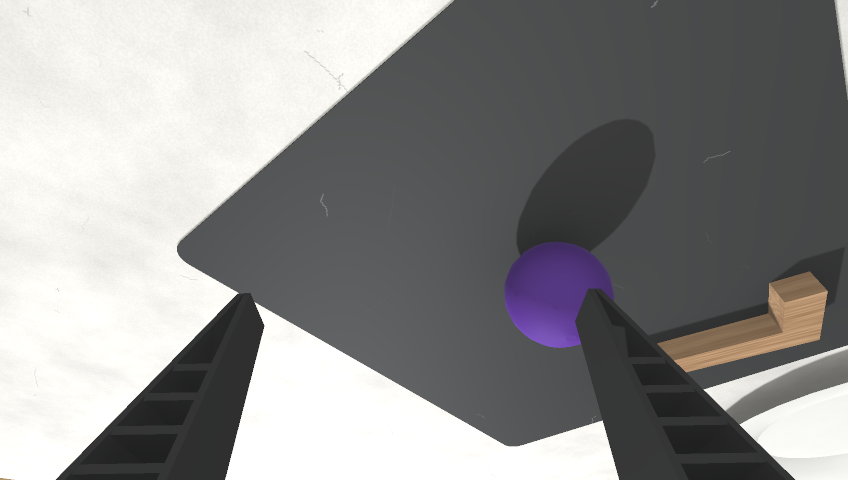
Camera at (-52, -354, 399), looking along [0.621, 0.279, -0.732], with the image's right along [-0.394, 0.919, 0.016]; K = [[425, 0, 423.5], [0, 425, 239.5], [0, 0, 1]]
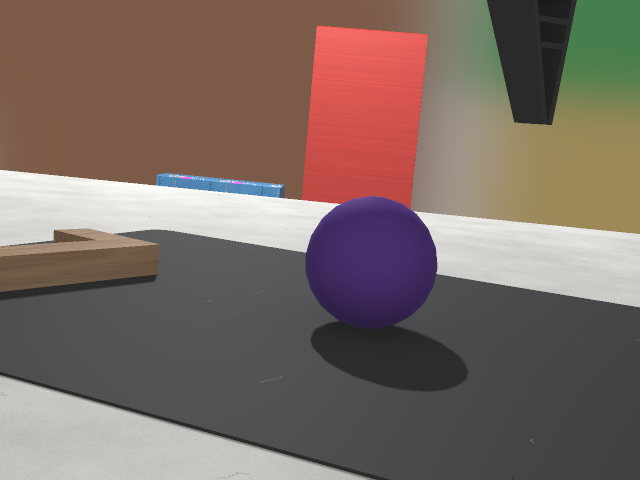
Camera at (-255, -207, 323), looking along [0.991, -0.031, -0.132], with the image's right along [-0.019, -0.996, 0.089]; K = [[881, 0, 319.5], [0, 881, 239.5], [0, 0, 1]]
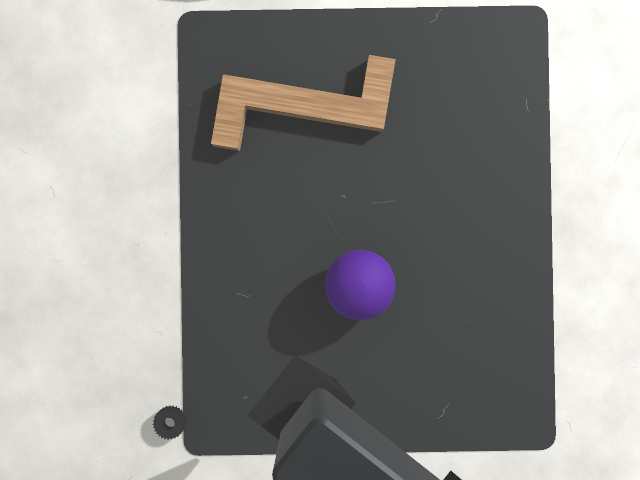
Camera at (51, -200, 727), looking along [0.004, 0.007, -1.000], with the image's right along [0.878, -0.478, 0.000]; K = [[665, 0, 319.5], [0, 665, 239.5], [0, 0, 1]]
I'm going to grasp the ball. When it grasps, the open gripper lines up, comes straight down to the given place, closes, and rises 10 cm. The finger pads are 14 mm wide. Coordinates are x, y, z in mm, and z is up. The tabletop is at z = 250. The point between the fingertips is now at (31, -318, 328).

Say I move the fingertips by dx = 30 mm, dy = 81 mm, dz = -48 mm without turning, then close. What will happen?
It's held firmly, and lifts cleanly.

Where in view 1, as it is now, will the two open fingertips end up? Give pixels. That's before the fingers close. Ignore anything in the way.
(461, 303) and (654, 301)

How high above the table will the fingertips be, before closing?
29 mm

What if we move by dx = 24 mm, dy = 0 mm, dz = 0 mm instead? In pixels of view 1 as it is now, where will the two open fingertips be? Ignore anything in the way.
(245, 355) and (532, 351)

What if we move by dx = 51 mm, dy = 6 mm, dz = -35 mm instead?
(277, 316) and (490, 313)

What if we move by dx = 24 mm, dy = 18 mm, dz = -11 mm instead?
(312, 336) and (572, 333)

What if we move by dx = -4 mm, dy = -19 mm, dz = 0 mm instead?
(182, 284) and (529, 279)

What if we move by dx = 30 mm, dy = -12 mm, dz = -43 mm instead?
(242, 257) and (472, 254)

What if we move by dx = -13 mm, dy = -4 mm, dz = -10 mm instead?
(262, 246) and (590, 242)

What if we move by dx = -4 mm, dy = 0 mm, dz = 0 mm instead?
(259, 300) and (590, 296)
